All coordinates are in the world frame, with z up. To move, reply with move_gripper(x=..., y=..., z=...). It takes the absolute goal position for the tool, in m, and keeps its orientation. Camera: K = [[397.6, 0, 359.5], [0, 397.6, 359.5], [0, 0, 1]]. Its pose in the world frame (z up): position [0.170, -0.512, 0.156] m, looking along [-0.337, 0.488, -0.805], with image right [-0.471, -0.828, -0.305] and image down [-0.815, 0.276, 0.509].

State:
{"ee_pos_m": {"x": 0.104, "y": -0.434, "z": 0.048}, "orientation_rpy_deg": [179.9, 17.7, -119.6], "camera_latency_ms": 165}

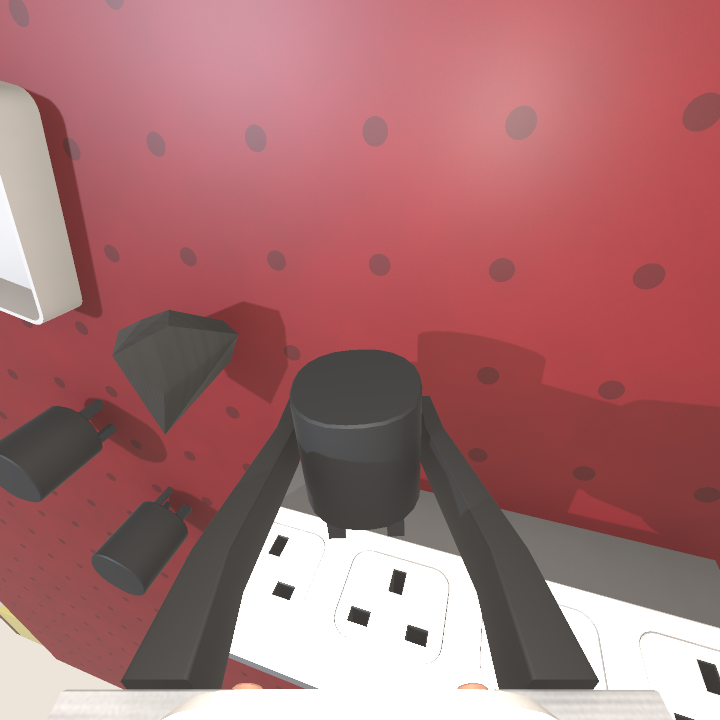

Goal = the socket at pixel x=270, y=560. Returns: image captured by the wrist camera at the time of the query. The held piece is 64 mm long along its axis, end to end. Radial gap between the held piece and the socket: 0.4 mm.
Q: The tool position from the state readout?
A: {"x": 0.104, "y": -0.434, "z": 0.048}

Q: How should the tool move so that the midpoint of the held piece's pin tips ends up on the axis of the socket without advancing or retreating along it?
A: move_gripper(x=0.122, y=-0.401, z=0.065)
